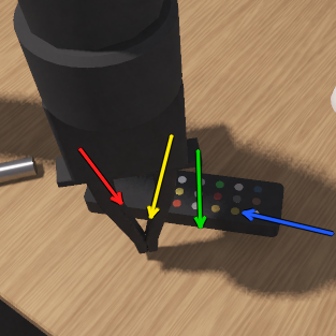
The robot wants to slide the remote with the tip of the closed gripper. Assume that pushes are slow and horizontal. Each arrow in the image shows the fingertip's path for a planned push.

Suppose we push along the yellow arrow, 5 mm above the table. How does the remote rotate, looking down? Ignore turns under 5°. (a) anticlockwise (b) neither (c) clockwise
a
